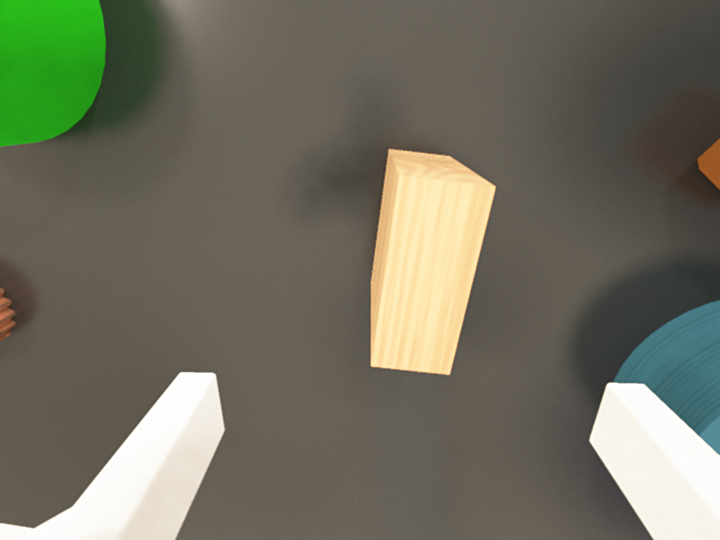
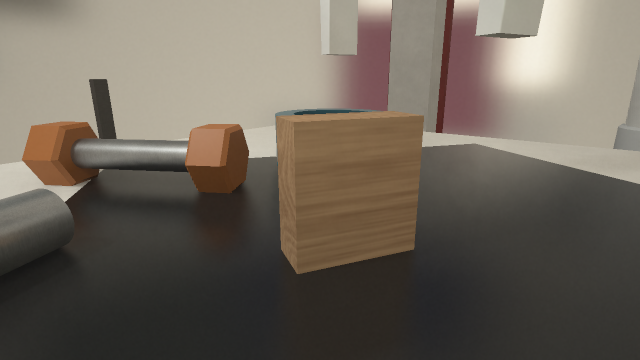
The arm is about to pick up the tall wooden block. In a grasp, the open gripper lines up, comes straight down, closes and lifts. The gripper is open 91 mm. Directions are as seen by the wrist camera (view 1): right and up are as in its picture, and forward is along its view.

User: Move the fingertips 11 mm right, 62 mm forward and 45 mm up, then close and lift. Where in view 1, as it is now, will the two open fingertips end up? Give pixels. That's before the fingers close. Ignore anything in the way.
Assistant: (302, 238) and (531, 242)

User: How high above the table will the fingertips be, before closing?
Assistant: 18 mm

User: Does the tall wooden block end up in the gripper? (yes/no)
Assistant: yes

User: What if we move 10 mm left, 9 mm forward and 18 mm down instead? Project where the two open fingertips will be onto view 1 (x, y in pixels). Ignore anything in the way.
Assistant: (194, 458) and (537, 468)
